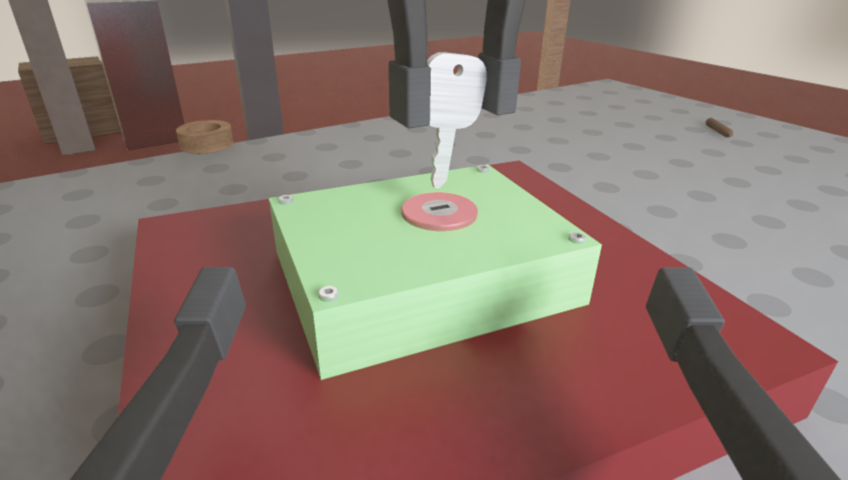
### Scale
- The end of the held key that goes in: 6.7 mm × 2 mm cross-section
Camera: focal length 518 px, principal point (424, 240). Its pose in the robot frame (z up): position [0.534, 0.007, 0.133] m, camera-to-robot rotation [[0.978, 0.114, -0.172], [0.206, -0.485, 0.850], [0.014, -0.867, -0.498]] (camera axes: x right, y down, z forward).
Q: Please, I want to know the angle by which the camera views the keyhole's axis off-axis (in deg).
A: 64
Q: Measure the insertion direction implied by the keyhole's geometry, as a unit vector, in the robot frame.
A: [0.00, 0.00, -1.00]
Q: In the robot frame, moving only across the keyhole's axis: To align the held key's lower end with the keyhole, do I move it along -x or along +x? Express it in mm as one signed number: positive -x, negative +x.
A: -2
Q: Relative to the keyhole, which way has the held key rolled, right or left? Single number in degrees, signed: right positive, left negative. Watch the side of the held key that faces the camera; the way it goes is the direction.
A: 5
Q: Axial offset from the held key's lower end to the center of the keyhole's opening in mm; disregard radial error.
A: 6 mm
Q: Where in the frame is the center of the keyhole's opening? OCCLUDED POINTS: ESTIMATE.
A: (439, 207)
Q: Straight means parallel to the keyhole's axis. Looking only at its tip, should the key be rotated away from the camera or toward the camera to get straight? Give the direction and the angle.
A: Away from the camera, 6°
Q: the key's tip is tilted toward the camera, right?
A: yes
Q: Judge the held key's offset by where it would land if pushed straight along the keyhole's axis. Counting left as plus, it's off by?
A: 2 mm
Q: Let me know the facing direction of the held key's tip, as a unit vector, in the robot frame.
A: [-0.11, -0.12, -0.99]
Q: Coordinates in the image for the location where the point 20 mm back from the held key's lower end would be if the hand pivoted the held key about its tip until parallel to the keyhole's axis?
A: (437, 132)
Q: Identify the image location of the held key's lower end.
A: (436, 187)
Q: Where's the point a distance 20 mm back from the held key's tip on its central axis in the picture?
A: (445, 131)
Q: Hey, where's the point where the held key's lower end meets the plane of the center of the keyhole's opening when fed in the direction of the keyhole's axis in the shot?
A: (435, 203)
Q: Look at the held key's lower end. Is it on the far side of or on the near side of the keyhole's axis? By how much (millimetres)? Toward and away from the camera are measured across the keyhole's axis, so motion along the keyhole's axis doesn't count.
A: 3 mm to the far side
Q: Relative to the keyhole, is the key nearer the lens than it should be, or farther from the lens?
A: Farther
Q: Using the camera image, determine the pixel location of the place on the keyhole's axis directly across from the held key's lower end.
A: (440, 191)
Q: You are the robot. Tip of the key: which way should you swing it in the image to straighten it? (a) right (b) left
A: a
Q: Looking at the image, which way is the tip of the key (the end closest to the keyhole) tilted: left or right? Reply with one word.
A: left
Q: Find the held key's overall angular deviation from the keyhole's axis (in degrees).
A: 10
